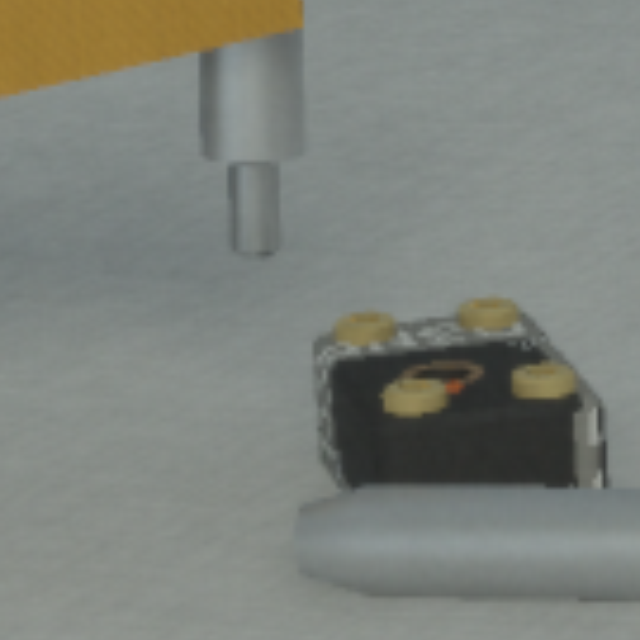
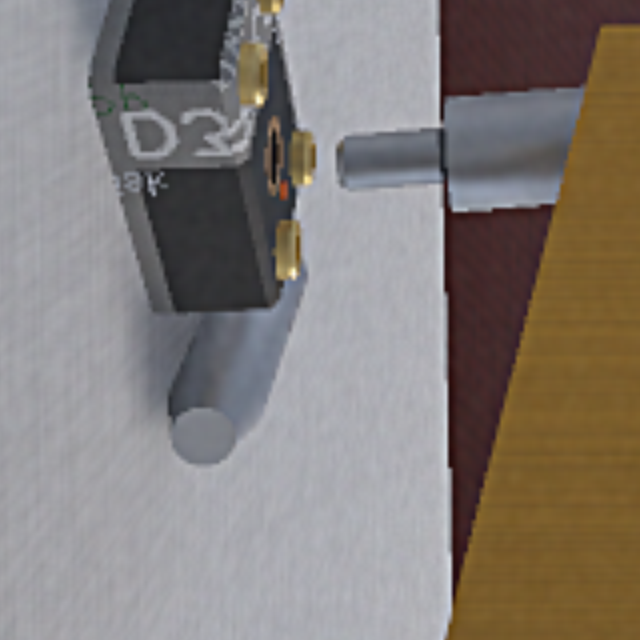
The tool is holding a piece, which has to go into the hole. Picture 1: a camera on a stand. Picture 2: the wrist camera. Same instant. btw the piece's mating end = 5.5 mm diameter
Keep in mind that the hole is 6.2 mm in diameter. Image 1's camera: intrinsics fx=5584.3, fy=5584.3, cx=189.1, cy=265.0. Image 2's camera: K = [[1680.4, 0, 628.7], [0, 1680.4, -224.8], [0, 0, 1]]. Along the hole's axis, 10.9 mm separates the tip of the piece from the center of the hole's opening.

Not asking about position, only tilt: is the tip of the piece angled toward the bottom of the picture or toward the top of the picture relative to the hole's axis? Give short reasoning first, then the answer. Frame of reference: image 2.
Tip at (338, 164)
20 mm back along its center line: (539, 147)
If it were straight, that would be at (539, 157)
The difference has a component of 10.4 px toward the top of the picture
At about 10.24 px/mm, that's 10.4 / 10.24 = 1.0 mm
Its tail end leans asin(1.0 / 20) = 3° that way, so its tip points toward the bottom of the picture
Answer: Down
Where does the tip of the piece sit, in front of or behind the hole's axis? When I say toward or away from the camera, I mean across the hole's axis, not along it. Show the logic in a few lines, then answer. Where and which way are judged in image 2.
Image 2: tip at (338, 164), hole at (273, 156)
Image 1: tip at (255, 254), hole at (442, 374)
Let g be the gap along the axis, d the offset away from image 2's camera, and s the offset downward in image 2
s ≈ 1.0 mm
In image 2 it looks 6.3 mm out along the axis: 0.98 g + 0.18 d = 6.3
In image 1 it looks -18.9 mm across the axis (right is positive): 0.77 d - 0.63 s = -18.9
Solving: g = 10.8 mm, d = -23.7 mm
Answer: In front
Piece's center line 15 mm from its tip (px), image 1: (252, 116)
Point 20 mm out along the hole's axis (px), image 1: (428, 189)
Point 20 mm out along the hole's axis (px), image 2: (450, 150)
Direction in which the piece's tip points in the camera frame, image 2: [-1.00, 0.07, -0.06]
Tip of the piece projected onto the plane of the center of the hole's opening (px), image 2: (229, 167)
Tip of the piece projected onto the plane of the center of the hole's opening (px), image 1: (263, 352)
